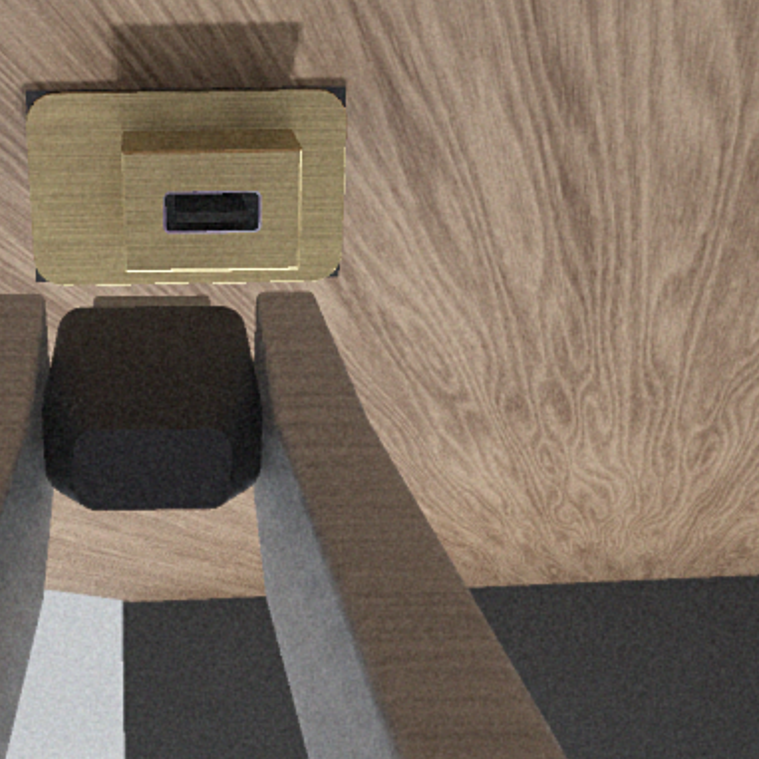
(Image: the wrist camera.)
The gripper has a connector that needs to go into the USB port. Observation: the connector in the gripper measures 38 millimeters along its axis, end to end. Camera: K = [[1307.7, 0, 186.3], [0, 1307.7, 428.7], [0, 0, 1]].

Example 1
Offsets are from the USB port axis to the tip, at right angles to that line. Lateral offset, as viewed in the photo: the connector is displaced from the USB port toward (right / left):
Left
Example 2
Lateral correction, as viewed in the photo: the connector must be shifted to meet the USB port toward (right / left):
Right
